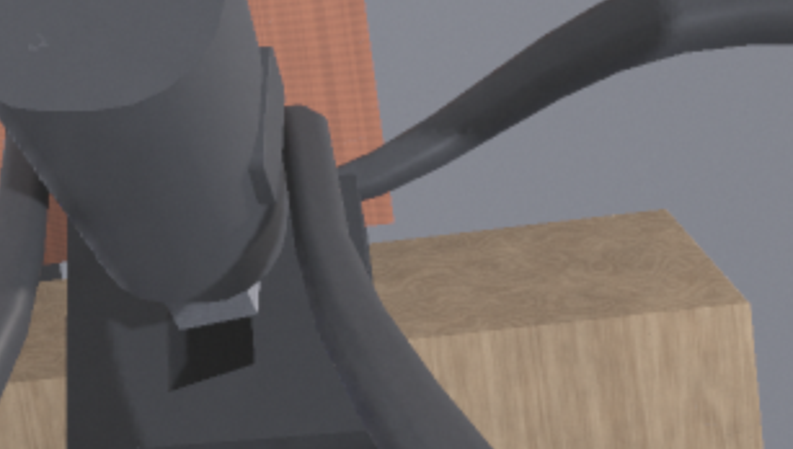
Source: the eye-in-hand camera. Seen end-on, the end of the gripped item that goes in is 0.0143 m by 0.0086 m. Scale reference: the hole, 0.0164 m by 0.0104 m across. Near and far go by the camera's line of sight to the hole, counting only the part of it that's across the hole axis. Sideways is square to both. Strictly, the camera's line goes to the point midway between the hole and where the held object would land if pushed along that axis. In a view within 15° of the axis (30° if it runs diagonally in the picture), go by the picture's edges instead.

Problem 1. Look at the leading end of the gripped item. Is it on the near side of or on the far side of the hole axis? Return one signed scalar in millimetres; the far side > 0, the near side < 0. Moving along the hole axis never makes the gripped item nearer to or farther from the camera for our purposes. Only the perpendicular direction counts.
0.6
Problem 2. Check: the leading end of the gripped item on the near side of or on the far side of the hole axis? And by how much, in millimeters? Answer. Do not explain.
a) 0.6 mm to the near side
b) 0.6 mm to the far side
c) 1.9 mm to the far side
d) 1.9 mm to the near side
b
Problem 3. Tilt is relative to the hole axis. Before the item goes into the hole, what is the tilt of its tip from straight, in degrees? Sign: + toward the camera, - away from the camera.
+4°
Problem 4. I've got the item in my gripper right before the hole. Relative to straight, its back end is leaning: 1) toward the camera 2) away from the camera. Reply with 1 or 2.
2
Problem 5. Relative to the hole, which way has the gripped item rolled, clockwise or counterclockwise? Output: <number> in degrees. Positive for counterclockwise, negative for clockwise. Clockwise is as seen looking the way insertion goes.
-7
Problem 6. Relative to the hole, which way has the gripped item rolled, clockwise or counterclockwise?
Clockwise
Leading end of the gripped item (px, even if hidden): (223, 272)
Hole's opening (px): (208, 318)
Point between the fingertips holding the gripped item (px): (166, 119)
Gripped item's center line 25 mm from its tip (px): (177, 170)
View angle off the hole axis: 20°
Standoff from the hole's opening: 9.1 mm
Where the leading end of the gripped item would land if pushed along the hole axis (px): (236, 298)
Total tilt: 4°
